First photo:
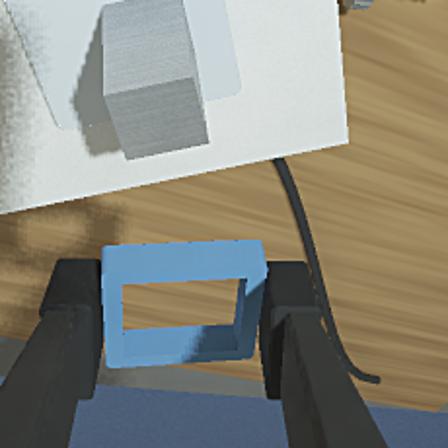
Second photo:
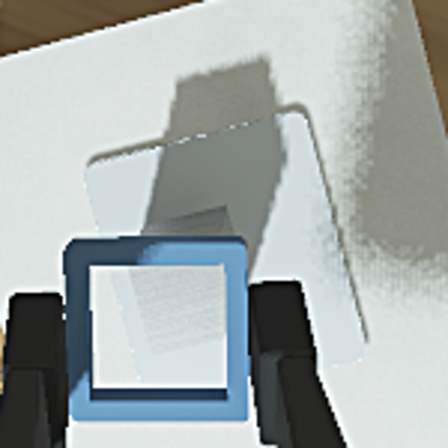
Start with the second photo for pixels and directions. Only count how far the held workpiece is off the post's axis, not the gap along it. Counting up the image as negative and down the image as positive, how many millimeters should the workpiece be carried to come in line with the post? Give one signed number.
+6.5 mm
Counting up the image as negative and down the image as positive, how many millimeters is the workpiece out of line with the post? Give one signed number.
-6.5 mm
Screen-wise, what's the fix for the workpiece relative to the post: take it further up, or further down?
Take it further down on the screen.
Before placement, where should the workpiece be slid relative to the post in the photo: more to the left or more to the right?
It should be slid more to the right.
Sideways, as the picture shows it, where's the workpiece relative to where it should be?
Too far left
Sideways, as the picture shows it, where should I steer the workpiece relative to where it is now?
Further right
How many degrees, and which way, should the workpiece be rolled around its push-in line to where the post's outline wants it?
14° counterclockwise.
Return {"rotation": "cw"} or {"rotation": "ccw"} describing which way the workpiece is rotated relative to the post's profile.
{"rotation": "cw"}
